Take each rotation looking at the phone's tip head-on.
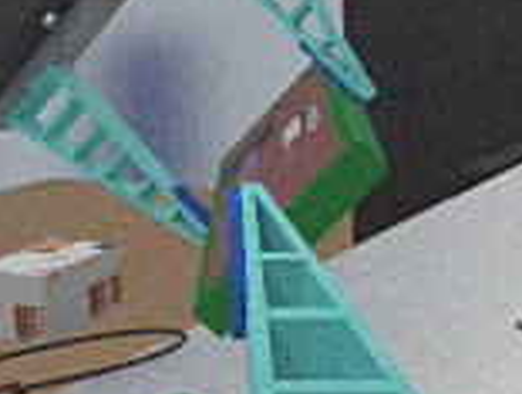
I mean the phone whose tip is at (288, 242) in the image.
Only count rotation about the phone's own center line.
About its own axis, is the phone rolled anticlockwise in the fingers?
no
